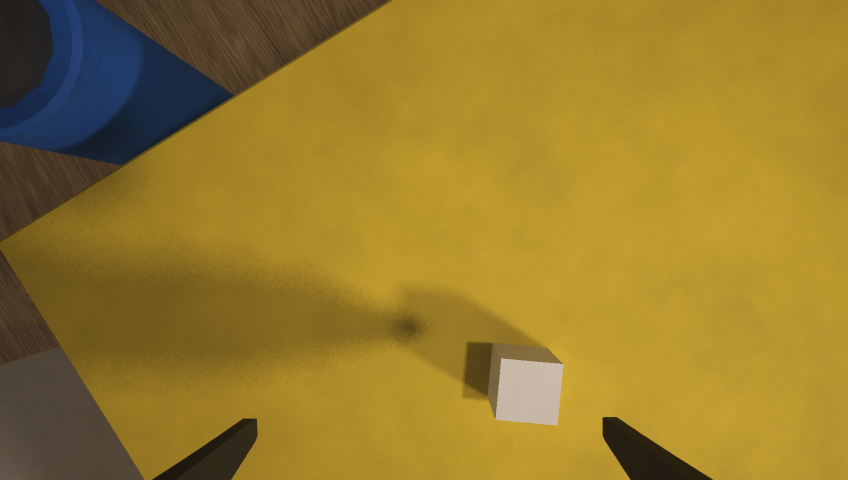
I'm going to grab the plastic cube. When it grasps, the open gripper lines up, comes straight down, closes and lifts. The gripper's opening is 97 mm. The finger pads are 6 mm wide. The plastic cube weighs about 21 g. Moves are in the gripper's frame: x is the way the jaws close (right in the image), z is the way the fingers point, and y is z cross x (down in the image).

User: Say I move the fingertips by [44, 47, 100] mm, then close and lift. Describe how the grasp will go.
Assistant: The fingers miss it, and close on air.

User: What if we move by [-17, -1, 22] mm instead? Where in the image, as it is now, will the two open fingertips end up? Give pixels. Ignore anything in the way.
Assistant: [229, 394] and [524, 393]

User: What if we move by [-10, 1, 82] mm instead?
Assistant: [300, 353] and [512, 352]
